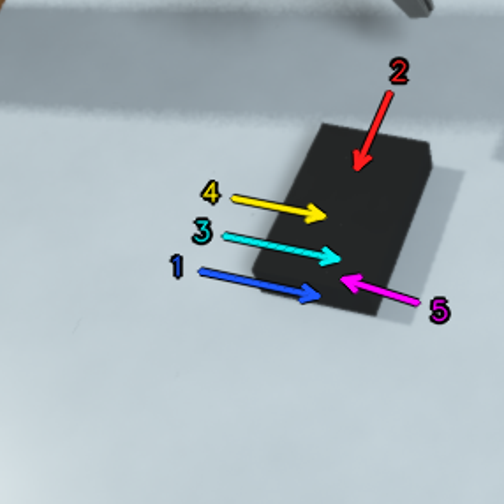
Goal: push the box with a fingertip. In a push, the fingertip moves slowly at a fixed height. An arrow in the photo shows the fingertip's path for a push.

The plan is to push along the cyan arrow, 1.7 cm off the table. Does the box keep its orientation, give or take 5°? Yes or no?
No
